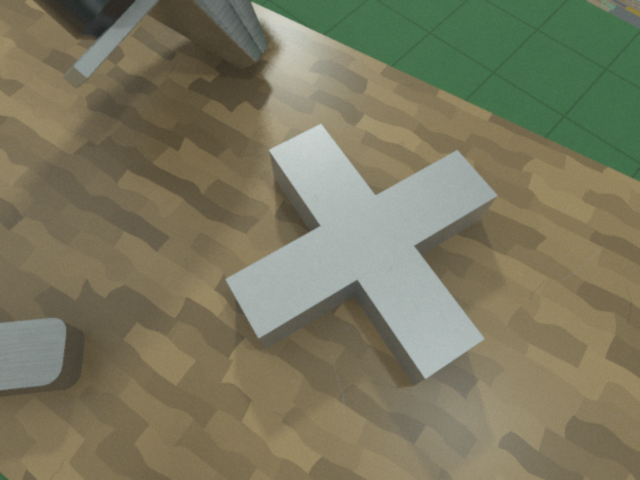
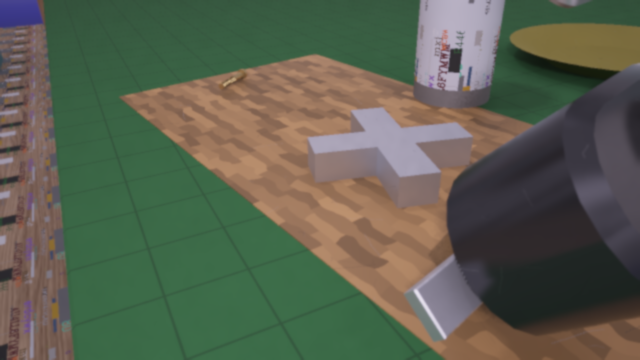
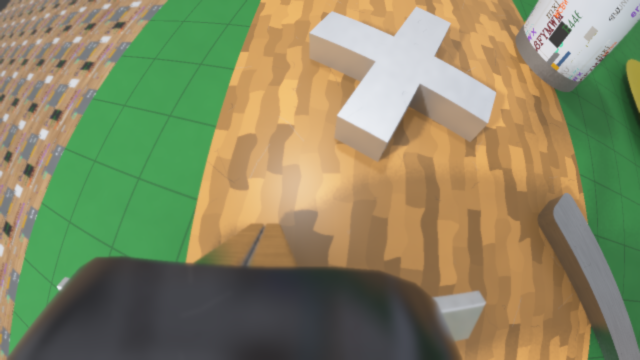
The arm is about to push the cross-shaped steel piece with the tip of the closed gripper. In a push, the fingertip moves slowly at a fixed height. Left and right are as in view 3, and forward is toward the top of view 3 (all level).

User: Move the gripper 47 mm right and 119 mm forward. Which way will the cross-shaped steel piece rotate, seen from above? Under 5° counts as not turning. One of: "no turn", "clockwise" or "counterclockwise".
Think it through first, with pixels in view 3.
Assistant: The push goes from (266, 236) to (363, 31).
In view 3, it goes mostly up.
The center of mass is at (401, 70).
The push's line passes left of the center of mass.
Pushing up, left of the center of mass, turns it clockwise.
Answer: clockwise

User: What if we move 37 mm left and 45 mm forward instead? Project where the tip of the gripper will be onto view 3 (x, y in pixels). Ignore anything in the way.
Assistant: (197, 137)

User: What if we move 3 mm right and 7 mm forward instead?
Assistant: (274, 220)
